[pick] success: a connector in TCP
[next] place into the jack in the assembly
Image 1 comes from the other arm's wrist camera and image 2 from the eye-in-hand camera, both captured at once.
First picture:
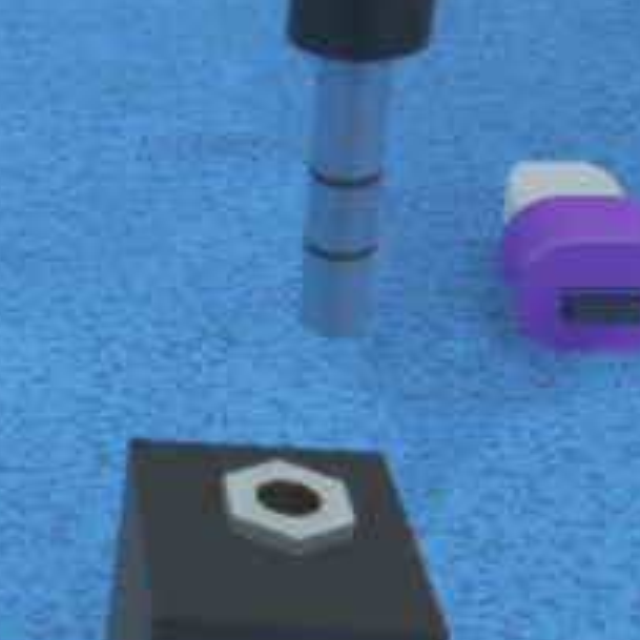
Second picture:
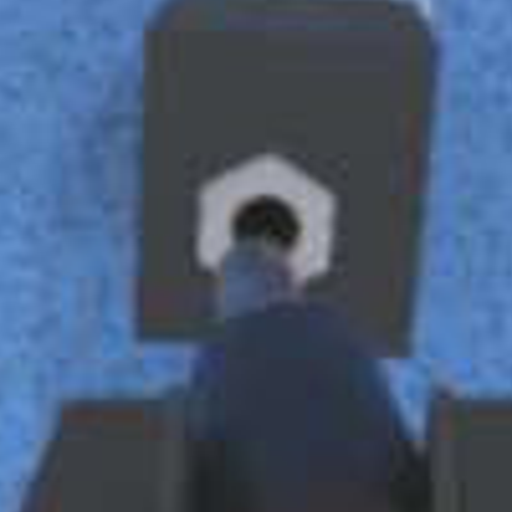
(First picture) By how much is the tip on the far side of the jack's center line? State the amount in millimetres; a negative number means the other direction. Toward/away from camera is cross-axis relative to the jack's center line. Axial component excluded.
-2
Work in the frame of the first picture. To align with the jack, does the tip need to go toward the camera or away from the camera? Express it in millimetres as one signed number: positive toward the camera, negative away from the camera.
-2
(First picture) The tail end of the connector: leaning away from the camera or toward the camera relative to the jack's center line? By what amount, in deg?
Toward, 5.0 deg
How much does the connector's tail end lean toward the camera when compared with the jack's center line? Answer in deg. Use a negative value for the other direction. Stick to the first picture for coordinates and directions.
5.0
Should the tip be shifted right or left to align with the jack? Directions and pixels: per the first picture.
Left
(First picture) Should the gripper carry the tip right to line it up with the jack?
No
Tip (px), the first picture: (331, 326)
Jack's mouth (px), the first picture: (288, 498)
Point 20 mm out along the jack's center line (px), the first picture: (318, 329)
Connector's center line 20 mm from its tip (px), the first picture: (348, 137)
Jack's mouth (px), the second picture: (265, 228)
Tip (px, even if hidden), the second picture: (254, 273)
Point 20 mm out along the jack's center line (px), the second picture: (259, 296)
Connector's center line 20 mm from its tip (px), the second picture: (272, 347)
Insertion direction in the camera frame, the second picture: [0.00, -0.36, 0.93]
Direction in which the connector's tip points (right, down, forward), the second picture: [-0.10, -0.31, 0.95]
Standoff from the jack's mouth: 22 mm
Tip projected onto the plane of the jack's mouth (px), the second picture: (262, 202)
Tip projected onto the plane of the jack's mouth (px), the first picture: (297, 513)
